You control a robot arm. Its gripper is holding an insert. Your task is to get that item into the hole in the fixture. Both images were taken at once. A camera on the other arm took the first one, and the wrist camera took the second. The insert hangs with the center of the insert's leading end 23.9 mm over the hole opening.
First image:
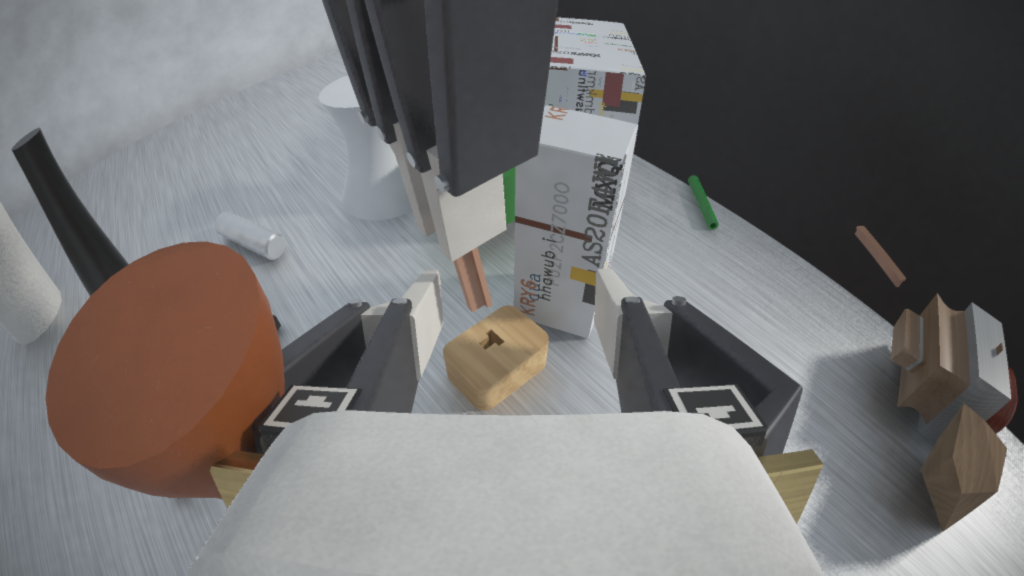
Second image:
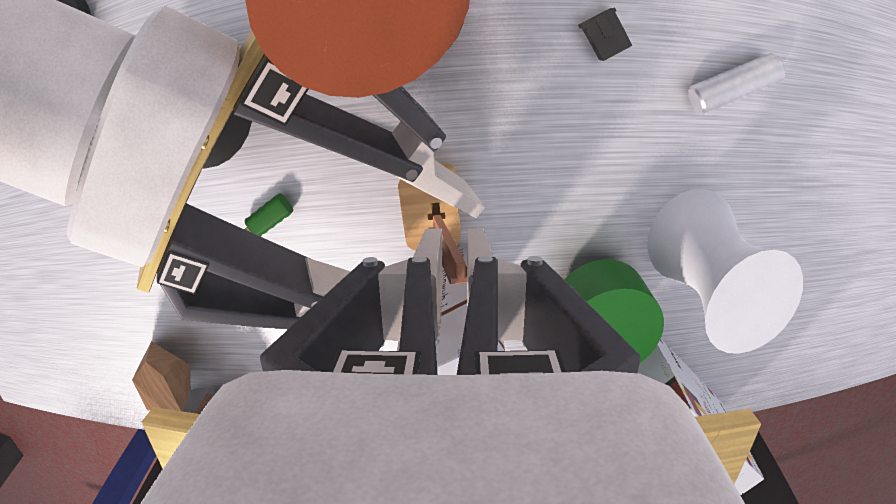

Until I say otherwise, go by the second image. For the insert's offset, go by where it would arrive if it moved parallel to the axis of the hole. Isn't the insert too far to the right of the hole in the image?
Yes

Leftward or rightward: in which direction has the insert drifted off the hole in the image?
Rightward

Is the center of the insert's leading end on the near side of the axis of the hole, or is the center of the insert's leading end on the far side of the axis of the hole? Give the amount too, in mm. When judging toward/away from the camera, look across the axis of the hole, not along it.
Near side, 3.5 mm

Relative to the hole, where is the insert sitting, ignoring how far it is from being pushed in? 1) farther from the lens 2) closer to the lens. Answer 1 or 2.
2

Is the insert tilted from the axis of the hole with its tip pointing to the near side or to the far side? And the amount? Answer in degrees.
Far side, 5 degrees

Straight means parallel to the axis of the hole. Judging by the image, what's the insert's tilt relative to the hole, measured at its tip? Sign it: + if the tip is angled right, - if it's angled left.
-11°

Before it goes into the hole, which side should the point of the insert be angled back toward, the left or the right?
It should be angled back toward the right.
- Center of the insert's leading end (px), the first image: (478, 305)
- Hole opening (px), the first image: (490, 340)
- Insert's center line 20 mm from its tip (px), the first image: (467, 265)
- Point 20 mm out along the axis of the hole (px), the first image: (488, 310)
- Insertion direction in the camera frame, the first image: [-0.01, 0.67, 0.74]
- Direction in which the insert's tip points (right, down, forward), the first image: [0.17, 0.74, 0.65]
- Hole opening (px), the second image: (435, 211)
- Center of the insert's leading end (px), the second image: (436, 223)
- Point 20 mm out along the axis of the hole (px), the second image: (433, 226)
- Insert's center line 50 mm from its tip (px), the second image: (457, 266)
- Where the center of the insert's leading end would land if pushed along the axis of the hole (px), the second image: (438, 205)
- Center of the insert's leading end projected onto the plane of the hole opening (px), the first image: (481, 342)

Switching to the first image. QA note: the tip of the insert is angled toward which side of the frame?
Right

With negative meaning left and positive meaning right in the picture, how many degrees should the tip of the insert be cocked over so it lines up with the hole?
-9°
